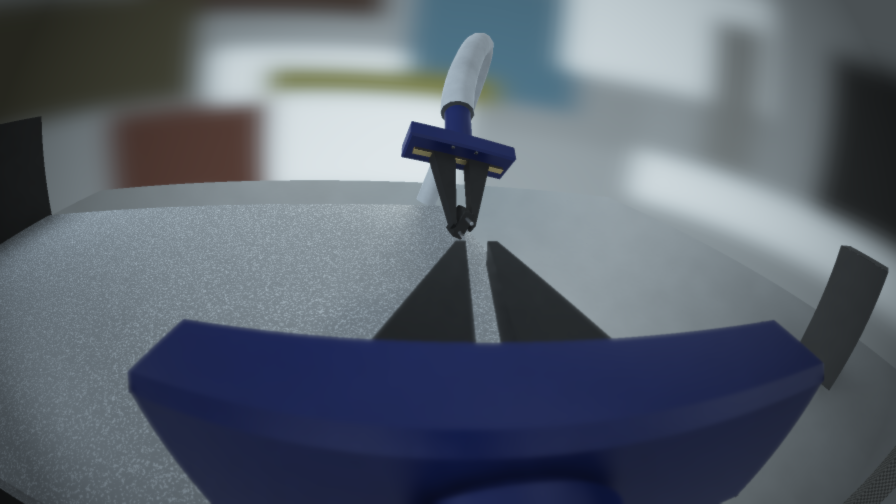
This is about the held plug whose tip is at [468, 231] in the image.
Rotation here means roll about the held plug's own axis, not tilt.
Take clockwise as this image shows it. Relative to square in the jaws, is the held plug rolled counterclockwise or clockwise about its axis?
clockwise

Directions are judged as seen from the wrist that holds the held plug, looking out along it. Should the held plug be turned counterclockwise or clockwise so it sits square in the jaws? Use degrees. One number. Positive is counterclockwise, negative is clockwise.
-14

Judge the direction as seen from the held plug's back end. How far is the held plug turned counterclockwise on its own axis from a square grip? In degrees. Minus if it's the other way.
14
